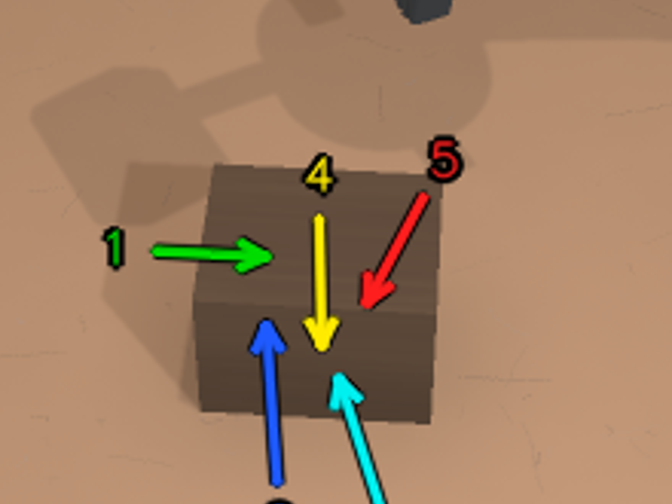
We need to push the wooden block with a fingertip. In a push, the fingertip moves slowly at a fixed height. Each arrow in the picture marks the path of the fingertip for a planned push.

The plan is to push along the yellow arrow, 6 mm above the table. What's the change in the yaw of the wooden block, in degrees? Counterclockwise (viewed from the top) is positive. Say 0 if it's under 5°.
0
